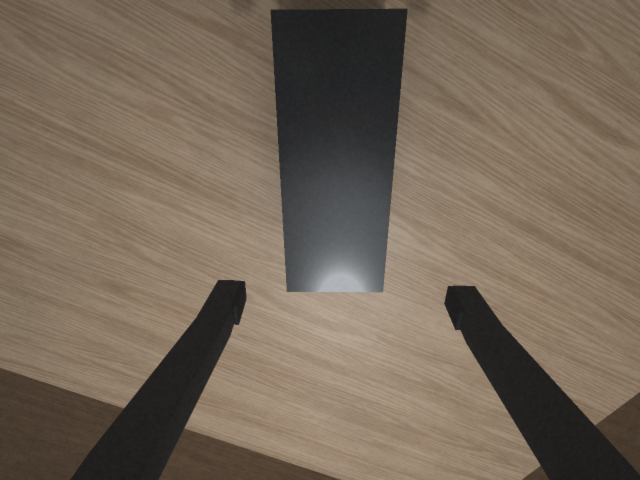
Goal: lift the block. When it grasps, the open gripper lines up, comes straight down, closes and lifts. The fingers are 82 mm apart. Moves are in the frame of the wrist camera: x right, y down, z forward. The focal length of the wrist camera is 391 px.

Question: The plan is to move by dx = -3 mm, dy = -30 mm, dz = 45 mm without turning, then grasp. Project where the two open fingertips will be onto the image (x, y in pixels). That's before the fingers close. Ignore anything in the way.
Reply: (257, 222) and (412, 226)

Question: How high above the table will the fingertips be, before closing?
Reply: 75 mm

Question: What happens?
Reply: The fingers miss it, and close on air.
